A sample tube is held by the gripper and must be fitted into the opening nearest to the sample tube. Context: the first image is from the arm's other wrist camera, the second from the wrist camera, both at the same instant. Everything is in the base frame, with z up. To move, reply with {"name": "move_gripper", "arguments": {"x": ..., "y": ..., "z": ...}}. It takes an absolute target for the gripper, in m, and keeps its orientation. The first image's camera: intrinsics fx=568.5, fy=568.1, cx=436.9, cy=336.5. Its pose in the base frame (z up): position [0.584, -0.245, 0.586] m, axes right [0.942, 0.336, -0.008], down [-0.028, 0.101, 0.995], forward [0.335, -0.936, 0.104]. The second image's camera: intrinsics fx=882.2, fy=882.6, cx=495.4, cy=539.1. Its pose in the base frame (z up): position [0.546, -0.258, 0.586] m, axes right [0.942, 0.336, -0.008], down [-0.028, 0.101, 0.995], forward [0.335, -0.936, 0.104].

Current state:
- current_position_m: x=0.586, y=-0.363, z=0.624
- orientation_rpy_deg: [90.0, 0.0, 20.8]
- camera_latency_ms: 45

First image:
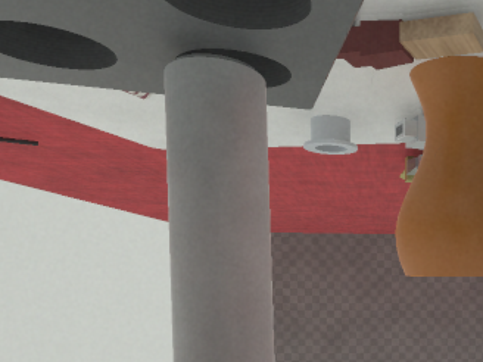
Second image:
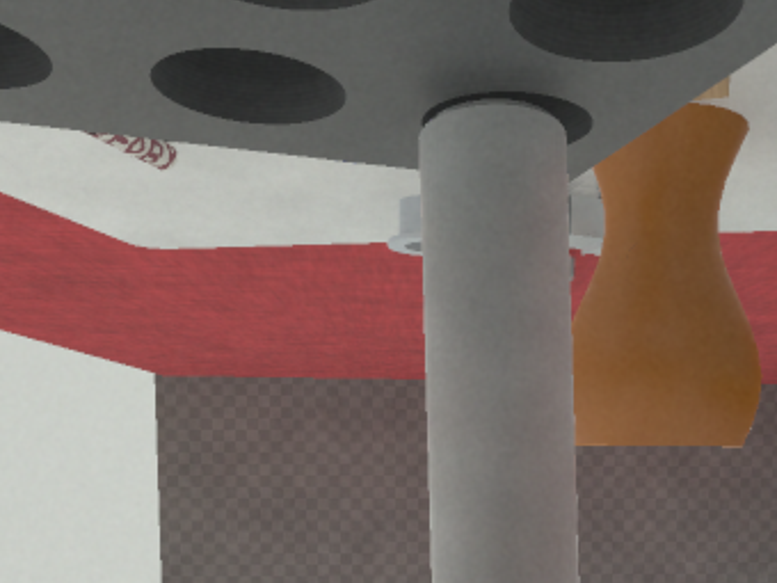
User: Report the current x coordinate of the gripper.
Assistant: 0.586
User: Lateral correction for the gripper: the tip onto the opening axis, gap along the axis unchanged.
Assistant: {"name": "move_gripper", "arguments": {"x": 0.589, "y": -0.367, "z": 0.624}}
